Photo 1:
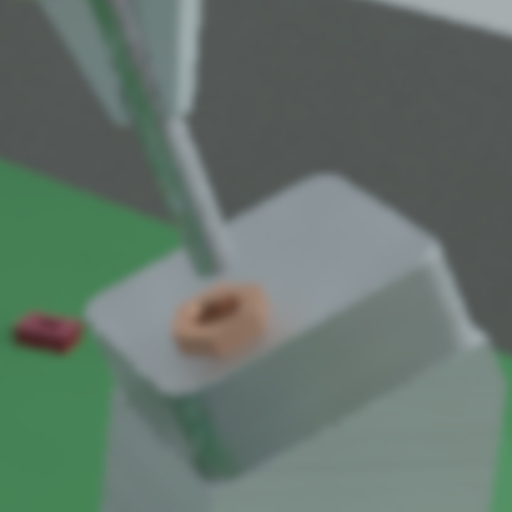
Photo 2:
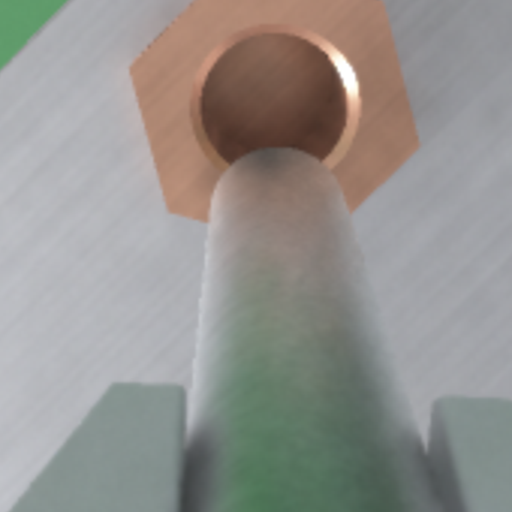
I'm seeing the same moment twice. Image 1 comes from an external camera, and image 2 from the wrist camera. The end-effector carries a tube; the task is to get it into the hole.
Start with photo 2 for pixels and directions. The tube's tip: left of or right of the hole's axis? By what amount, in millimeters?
Left, 0.1 mm
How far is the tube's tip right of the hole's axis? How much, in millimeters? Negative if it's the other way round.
-0.1
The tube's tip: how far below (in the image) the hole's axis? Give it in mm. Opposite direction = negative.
7.2
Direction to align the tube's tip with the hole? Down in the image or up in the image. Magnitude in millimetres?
Up, 7.2 mm
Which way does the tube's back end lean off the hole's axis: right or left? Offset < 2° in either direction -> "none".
none
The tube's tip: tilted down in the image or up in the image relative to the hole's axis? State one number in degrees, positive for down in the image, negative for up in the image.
-2
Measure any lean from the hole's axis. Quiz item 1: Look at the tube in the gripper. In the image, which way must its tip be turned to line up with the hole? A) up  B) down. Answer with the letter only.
B
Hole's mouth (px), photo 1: (215, 308)
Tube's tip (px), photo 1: (215, 266)
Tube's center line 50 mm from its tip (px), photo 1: (144, 86)
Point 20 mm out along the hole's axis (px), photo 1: (185, 240)
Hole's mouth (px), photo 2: (274, 107)
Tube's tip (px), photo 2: (278, 213)
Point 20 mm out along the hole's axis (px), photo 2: (289, 151)
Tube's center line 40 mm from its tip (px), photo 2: (302, 448)
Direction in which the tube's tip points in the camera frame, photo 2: [0.04, -0.13, 0.99]
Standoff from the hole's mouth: 7.5 mm
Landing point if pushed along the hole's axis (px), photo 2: (273, 192)
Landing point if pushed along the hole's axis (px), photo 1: (226, 292)
